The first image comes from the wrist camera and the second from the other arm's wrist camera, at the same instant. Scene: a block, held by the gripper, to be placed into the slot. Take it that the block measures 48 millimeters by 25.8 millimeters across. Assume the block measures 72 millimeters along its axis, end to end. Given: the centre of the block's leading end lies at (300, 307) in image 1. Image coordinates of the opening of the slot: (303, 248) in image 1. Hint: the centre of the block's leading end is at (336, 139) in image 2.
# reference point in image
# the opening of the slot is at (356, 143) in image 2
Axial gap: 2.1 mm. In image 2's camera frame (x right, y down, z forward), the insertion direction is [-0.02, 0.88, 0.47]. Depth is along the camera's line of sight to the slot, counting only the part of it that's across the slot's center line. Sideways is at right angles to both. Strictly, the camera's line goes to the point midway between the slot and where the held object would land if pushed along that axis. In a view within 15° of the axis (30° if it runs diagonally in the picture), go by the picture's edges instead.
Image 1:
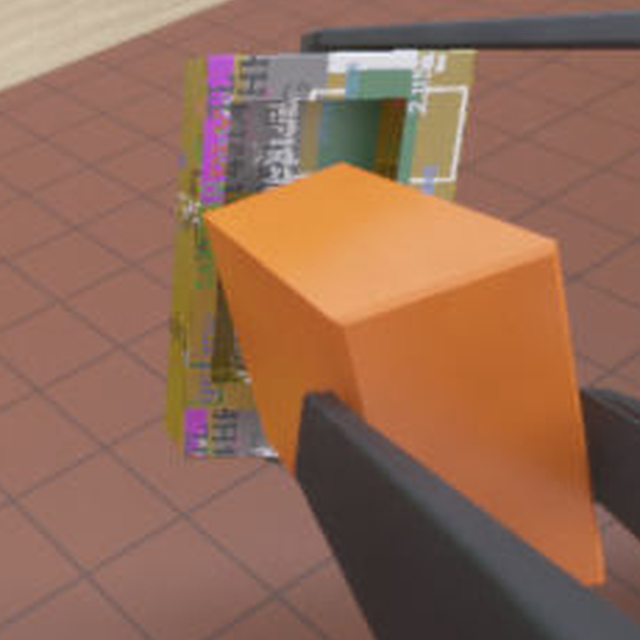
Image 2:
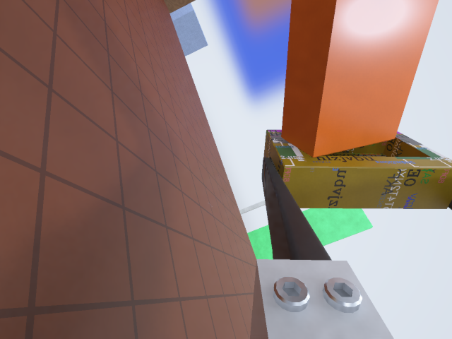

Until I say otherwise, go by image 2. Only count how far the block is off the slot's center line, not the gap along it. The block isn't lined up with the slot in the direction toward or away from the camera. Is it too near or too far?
Too near
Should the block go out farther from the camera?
Yes
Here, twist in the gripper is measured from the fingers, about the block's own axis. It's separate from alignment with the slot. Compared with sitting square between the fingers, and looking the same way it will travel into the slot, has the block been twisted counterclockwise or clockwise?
counterclockwise
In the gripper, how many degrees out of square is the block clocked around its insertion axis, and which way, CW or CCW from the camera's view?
20° CCW
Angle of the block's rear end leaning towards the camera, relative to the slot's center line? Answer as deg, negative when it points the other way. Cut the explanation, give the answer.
3
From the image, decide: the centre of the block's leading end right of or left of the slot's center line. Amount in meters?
left, 0.0096 m
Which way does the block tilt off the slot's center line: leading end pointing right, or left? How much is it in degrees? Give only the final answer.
right, 2°
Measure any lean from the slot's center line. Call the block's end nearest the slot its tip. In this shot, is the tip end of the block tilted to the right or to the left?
It's tilted to the right.
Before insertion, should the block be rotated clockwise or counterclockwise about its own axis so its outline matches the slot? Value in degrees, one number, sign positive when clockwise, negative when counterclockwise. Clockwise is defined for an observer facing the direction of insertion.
20
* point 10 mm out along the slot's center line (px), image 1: (319, 257)
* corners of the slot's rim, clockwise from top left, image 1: (231, 101), (408, 97), (370, 383), (210, 384)
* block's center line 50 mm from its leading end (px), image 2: (358, 24)
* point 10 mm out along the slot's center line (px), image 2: (361, 124)
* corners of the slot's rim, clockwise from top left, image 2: (295, 132), (389, 133), (431, 157), (314, 155)
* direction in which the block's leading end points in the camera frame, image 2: [0.04, 0.87, 0.49]
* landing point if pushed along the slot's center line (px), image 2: (335, 143)
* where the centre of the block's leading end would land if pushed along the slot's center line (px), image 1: (297, 305)
